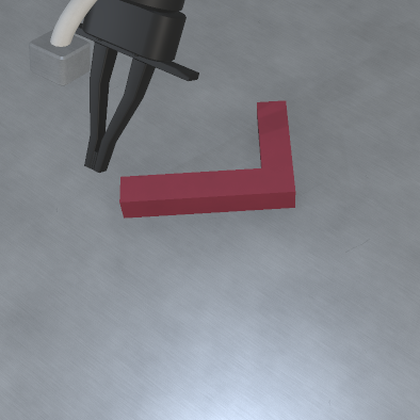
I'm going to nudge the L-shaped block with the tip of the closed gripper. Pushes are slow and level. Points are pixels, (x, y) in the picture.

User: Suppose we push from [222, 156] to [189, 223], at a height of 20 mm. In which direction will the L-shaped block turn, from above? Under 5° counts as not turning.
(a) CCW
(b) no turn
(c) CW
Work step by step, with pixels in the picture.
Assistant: In the picture, it goes mostly down.
The center of mass is at [230, 174]. Projected to the push's height, it's at [230, 169].
The push's line passes left of the center of mass.
Pushing down, left of the center of mass, turns it counterclockwise.
Answer: a
